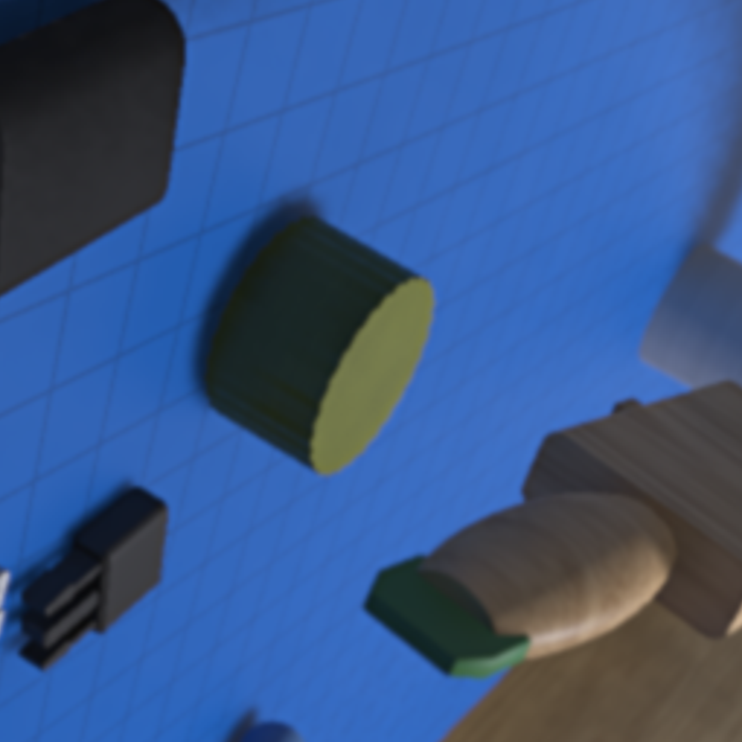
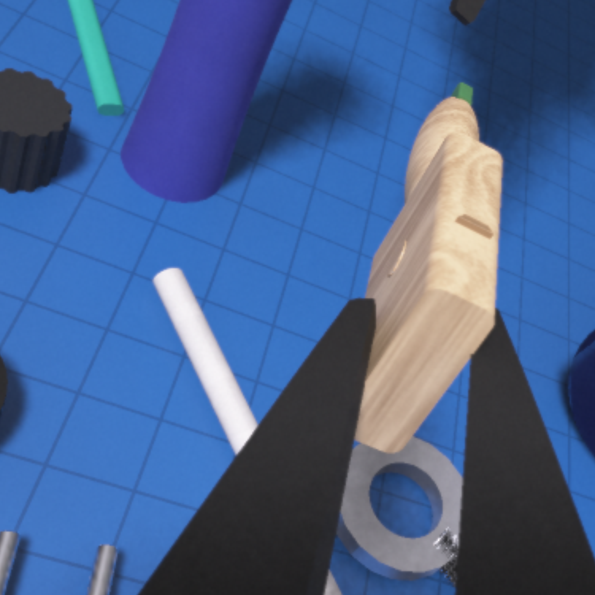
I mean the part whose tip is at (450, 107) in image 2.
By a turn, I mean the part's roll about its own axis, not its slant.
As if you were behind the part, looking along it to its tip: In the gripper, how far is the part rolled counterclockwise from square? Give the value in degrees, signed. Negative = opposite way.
-27
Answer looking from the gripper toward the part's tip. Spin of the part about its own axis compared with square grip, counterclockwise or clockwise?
clockwise
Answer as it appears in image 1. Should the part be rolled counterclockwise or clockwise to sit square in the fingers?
clockwise
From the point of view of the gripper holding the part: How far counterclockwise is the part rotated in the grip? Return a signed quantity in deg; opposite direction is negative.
-27
